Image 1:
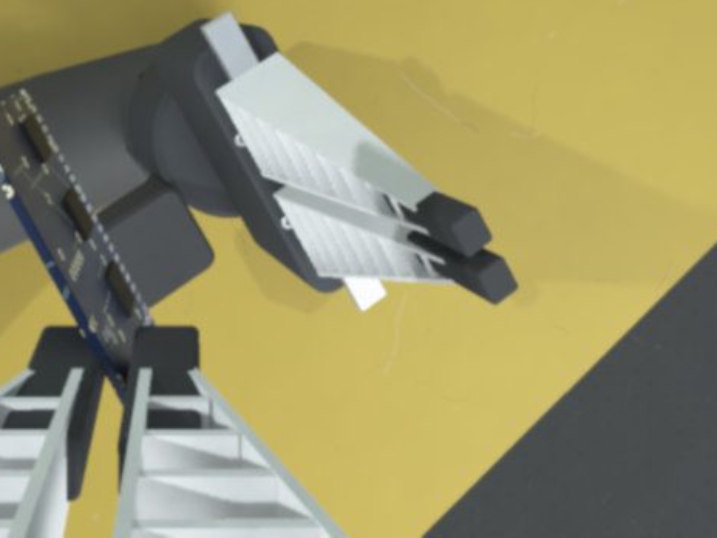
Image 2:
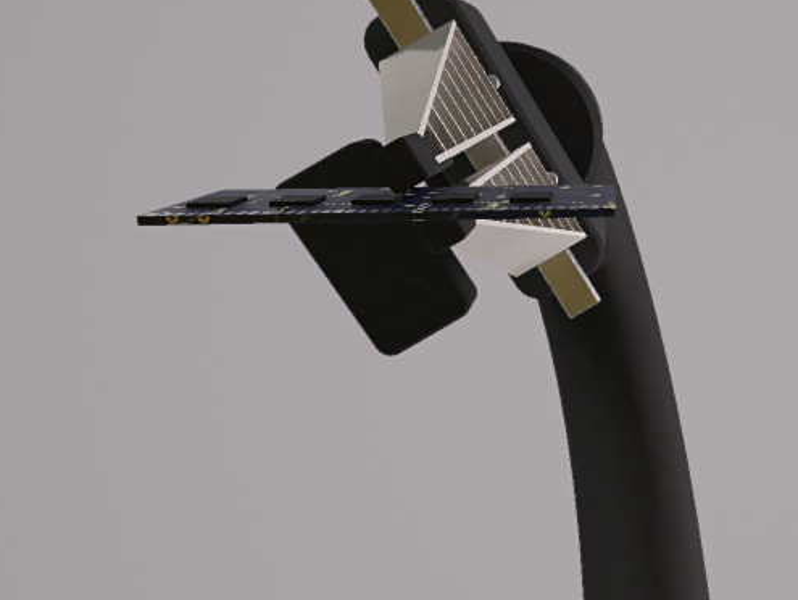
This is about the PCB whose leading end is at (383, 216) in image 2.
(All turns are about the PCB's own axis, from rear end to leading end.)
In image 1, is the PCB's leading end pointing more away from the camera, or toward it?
Away

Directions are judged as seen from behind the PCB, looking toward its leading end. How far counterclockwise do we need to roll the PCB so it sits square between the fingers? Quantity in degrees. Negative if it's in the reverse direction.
-29
